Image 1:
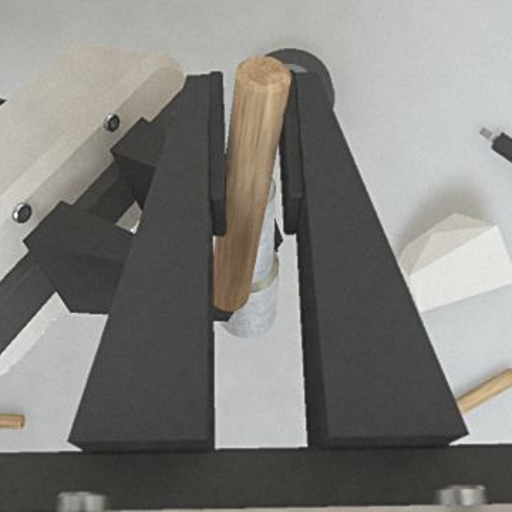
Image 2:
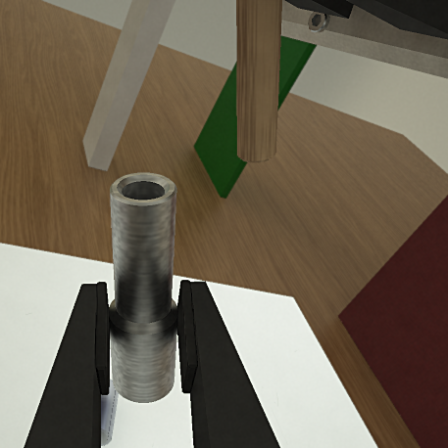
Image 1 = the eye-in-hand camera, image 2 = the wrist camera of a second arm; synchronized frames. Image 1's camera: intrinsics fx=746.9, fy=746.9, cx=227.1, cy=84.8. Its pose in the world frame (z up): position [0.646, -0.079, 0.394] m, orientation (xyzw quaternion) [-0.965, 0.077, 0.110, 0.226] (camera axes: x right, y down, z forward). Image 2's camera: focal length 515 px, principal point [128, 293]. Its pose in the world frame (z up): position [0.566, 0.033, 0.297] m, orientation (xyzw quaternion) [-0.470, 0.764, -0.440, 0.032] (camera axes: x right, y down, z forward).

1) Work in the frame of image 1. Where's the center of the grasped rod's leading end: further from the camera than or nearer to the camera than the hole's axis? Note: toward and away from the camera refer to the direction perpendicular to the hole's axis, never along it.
nearer

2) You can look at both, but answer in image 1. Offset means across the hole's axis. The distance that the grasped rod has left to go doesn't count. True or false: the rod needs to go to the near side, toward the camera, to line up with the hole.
False

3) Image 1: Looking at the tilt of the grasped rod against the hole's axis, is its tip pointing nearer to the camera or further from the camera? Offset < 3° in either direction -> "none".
nearer

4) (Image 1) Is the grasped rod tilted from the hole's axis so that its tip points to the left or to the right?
left

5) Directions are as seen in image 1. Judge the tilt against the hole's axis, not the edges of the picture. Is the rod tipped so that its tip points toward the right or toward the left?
Its tip points toward the left.
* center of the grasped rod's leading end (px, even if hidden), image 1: [228, 295]
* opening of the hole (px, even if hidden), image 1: [246, 187]
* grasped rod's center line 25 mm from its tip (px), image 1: [242, 205]
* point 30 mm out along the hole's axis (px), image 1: [246, 80]
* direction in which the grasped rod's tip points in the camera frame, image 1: [-0.09, 0.74, 0.67]
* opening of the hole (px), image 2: [143, 186]
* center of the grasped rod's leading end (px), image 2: [256, 156]
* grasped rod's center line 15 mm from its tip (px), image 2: [257, 73]
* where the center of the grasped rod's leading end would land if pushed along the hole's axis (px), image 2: [256, 159]
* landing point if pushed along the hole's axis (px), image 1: [228, 296]

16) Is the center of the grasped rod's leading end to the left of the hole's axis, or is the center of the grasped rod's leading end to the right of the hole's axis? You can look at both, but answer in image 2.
right
